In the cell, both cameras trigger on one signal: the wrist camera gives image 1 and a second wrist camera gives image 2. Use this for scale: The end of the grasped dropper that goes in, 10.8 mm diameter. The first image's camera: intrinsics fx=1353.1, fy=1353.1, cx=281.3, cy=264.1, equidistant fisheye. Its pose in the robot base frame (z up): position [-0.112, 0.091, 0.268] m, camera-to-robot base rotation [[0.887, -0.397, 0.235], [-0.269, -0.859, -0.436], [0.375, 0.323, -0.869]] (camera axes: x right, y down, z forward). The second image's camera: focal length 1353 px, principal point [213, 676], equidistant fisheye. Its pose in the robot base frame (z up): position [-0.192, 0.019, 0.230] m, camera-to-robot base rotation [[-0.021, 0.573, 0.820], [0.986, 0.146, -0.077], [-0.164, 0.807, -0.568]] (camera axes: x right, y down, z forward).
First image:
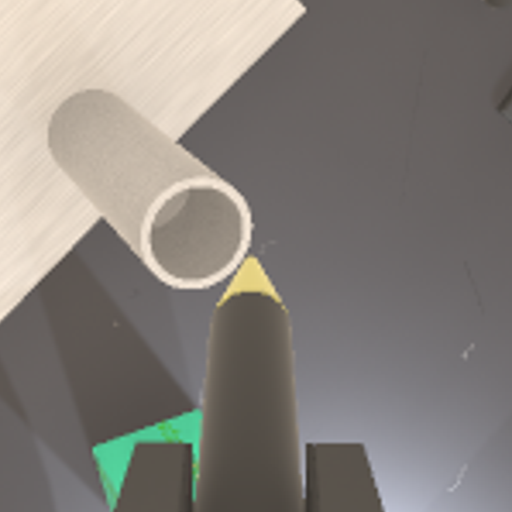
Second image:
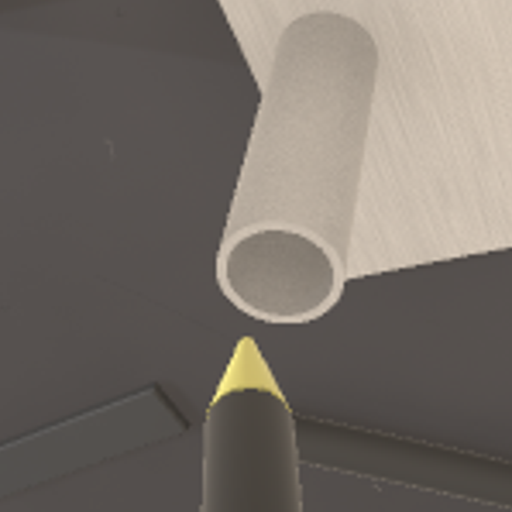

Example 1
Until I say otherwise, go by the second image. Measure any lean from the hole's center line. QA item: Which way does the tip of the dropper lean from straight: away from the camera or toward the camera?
The tip leans 20° away from the camera.
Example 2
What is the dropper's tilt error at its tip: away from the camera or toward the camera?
The tip is off by 20° away from the camera.
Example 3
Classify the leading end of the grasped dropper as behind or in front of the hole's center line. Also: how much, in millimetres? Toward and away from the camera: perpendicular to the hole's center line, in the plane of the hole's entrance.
Behind, 4 mm
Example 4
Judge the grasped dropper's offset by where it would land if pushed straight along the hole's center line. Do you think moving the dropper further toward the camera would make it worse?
No
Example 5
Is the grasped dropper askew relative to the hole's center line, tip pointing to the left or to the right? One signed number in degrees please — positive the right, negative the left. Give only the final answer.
-6
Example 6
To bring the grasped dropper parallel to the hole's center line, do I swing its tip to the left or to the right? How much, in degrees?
Right, 6°
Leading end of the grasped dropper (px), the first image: [251, 263]
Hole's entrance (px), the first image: [196, 233]
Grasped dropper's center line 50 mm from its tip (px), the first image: [249, 396]
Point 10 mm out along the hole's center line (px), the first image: [217, 253]
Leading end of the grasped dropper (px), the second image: [246, 344]
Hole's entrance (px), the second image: [279, 274]
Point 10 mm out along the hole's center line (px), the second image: [270, 317]
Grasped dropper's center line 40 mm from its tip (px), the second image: [250, 472]
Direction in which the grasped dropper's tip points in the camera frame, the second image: [0.01, -0.58, 0.81]
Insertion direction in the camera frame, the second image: [0.16, -0.81, 0.57]
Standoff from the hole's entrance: 12 mm
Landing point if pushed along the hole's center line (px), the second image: [258, 293]
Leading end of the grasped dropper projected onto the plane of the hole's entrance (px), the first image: [225, 239]
